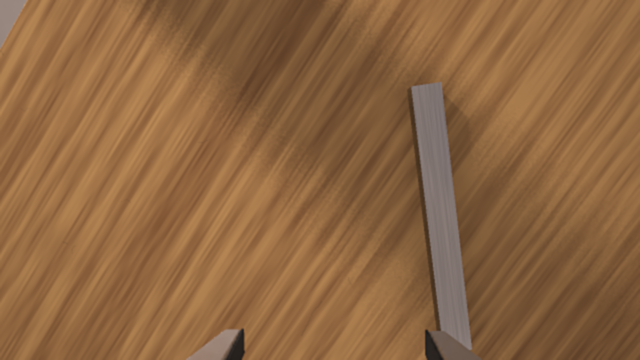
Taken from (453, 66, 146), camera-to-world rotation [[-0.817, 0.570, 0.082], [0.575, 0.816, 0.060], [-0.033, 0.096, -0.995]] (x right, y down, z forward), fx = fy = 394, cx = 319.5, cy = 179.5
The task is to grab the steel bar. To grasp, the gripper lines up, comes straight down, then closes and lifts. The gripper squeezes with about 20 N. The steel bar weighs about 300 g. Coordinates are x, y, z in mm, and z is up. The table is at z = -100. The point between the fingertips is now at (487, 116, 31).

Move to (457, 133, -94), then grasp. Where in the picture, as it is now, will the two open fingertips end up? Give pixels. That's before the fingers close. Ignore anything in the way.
(344, 235) and (434, 235)

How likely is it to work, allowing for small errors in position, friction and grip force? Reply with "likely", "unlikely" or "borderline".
unlikely
